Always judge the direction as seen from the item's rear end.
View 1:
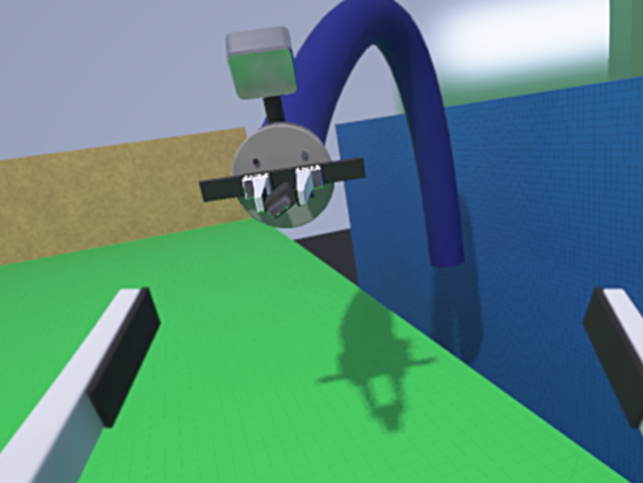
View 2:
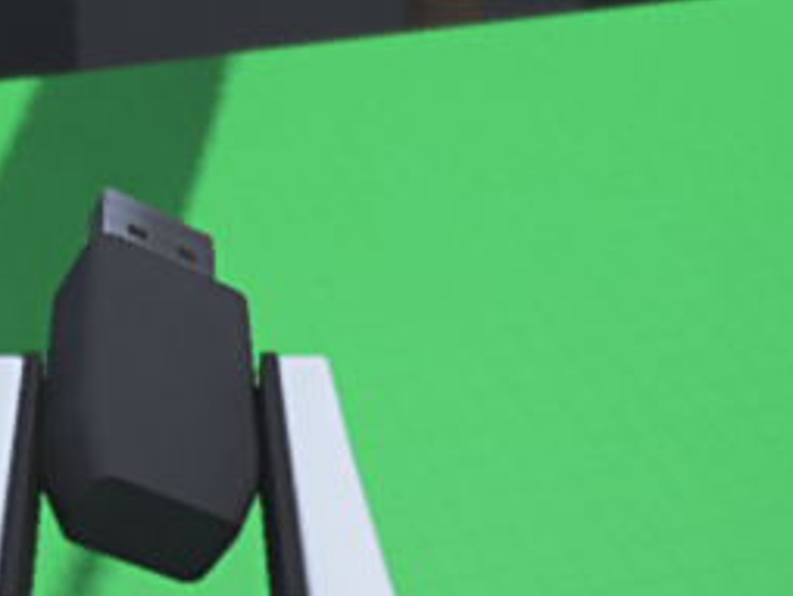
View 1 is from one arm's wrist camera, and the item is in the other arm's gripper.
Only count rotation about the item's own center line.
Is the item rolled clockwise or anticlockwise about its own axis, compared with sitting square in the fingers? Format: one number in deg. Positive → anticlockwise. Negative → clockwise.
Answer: -28
